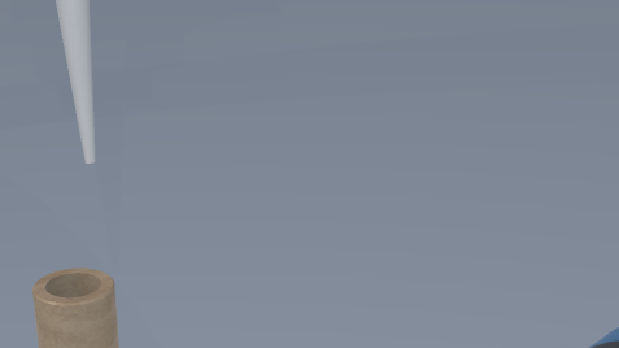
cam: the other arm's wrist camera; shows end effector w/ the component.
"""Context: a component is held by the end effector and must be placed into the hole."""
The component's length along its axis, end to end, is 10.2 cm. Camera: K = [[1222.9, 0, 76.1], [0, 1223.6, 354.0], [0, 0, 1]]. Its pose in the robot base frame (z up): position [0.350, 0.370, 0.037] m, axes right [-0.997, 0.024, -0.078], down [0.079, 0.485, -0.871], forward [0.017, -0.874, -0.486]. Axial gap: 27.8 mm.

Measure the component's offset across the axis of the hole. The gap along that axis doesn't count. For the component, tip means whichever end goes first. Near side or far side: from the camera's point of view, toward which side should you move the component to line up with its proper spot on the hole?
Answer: Far side
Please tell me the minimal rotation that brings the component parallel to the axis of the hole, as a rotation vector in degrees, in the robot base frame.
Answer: [-11, -2, 0]
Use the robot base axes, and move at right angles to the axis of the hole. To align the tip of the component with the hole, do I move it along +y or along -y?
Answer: -y
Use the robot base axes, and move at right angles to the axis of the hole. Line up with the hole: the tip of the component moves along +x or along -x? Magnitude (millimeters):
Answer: 5.1 mm +x
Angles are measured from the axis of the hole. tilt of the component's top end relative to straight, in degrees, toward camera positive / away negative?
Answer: -11°
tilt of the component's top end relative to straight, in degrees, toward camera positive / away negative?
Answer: -11°
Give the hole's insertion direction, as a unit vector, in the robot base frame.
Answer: [0.00, 0.00, -1.00]
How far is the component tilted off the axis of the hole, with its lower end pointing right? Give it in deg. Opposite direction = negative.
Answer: +2
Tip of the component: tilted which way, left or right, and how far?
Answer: 2° to the right
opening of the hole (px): (73, 285)
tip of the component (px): (90, 162)
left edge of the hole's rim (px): (45, 287)
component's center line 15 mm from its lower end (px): (81, 78)
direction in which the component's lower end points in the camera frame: [0.11, 0.95, 0.31]
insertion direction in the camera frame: [0.08, 0.87, 0.49]
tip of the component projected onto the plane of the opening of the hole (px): (100, 299)
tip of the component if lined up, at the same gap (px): (61, 150)
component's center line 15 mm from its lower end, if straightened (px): (84, 81)
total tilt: 11 degrees
